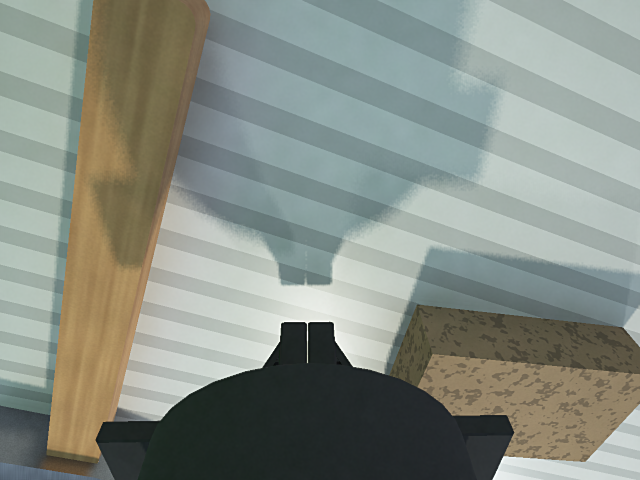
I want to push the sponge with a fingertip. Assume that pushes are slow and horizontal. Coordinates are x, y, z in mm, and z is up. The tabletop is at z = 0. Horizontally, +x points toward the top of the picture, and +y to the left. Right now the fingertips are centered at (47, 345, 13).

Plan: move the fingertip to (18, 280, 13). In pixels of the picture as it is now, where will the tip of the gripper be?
(466, 376)

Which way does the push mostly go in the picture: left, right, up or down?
right

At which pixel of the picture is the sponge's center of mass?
(506, 387)

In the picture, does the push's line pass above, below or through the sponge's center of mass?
Through it

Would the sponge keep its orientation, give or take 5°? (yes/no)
yes
